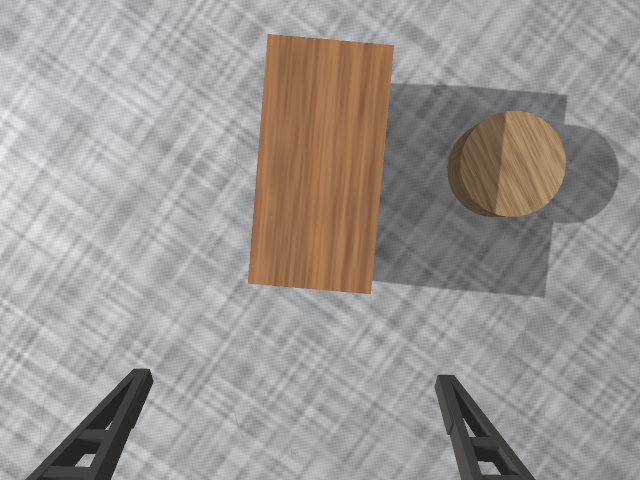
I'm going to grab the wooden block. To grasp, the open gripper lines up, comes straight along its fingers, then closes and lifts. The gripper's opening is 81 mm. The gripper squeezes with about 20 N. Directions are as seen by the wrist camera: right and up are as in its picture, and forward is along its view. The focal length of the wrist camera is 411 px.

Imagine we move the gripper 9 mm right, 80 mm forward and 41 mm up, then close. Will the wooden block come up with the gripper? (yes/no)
yes

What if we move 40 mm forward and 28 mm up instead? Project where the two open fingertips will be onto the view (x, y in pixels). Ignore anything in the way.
(194, 267) and (406, 271)

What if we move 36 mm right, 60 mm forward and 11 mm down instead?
(292, 356) and (480, 359)
